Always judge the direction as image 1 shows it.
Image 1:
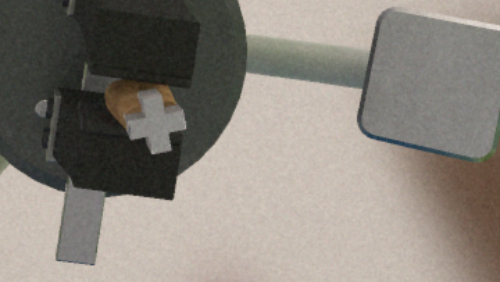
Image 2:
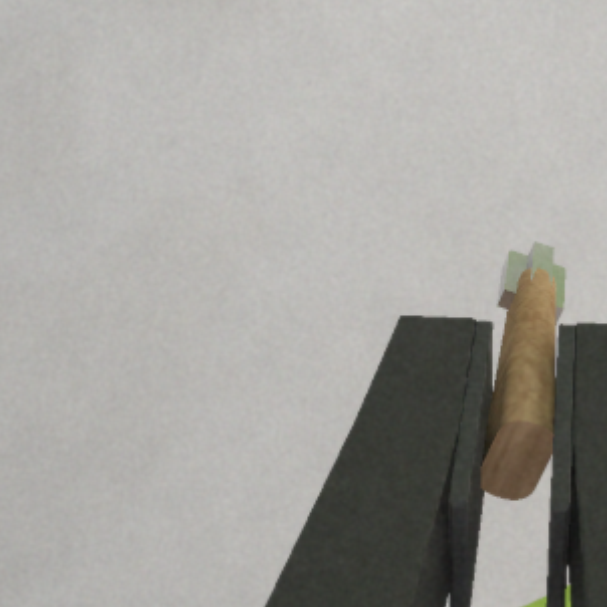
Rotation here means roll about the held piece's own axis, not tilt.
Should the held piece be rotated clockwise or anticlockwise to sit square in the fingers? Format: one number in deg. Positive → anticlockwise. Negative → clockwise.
-19
